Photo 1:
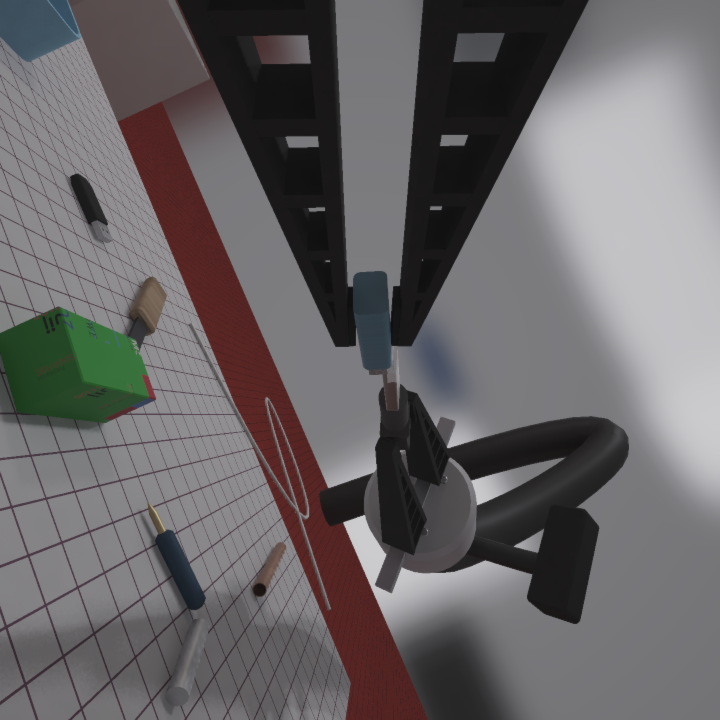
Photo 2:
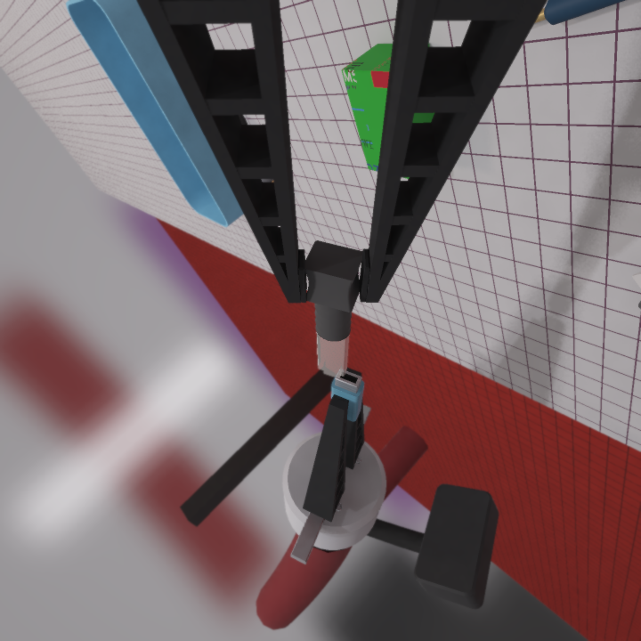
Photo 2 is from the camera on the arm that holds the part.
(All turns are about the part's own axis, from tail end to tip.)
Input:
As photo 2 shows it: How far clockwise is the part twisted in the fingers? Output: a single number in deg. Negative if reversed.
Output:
19
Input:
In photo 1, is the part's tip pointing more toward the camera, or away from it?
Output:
Toward
